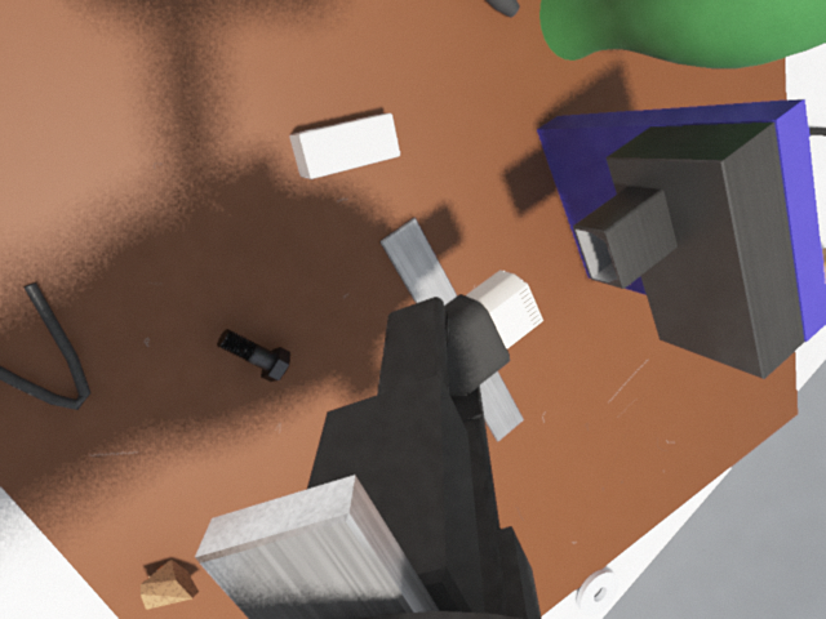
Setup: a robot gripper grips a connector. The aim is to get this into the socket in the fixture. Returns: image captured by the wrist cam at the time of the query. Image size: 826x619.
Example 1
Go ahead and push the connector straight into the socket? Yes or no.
No. Move the connector 3.8 mm down in the image and 2.0 mm farther from the camera. Then push it straight in.

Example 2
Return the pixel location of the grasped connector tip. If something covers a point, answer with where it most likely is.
(523, 298)

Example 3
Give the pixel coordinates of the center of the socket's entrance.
(597, 257)

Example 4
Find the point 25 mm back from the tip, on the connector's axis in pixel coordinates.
(462, 344)

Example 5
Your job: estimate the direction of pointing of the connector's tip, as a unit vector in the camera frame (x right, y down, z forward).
[0.79, -0.57, 0.24]

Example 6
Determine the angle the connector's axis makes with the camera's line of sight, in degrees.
66°

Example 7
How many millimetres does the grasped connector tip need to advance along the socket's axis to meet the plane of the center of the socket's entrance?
30.3 mm

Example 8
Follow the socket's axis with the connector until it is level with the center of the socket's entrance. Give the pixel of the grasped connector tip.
(592, 246)
